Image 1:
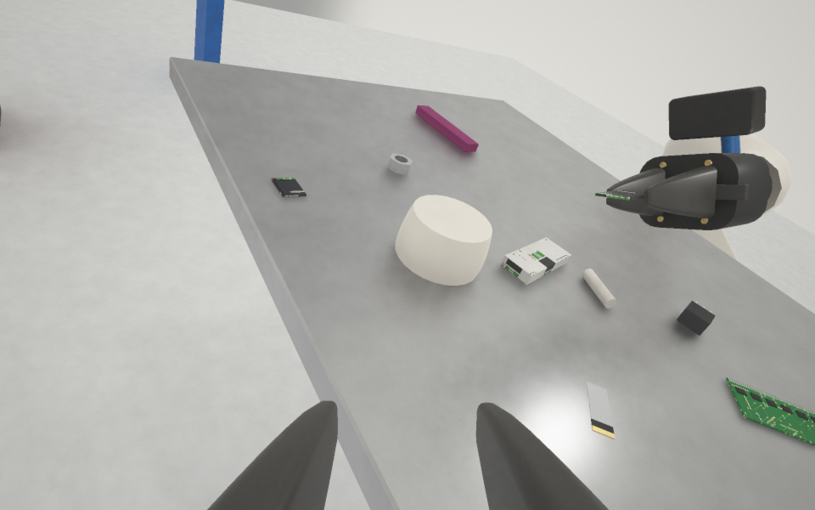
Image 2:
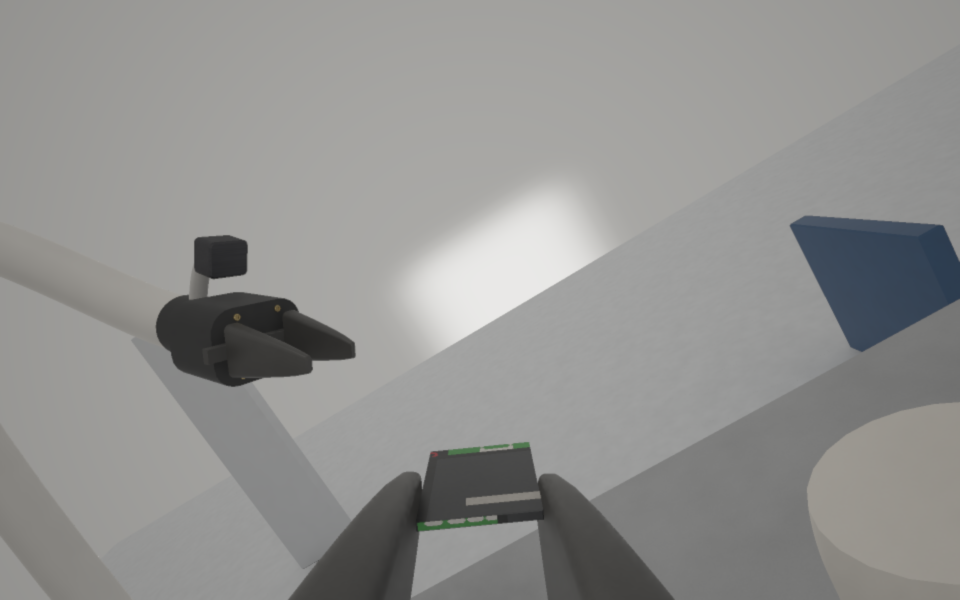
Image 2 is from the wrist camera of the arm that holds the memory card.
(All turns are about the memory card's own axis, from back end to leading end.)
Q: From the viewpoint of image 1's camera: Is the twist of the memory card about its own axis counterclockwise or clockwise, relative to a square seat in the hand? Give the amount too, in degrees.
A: Clockwise, 7 degrees
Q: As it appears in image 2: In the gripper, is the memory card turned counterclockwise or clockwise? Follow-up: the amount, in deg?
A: Counterclockwise, 7 degrees
